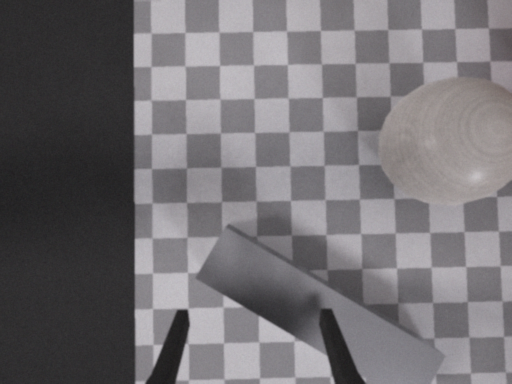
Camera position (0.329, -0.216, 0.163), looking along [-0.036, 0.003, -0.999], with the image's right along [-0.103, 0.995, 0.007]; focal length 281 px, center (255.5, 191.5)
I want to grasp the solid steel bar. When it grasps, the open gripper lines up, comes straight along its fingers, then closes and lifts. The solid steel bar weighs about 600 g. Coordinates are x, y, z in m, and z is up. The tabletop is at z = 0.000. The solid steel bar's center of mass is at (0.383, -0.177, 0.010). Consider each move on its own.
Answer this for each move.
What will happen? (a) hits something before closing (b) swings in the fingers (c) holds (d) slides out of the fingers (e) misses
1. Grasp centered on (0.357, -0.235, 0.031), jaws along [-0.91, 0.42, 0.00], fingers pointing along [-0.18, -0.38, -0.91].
e
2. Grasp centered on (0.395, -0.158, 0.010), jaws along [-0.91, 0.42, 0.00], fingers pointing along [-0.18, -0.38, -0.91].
c
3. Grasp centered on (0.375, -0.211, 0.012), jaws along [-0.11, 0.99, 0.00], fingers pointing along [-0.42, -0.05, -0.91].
a
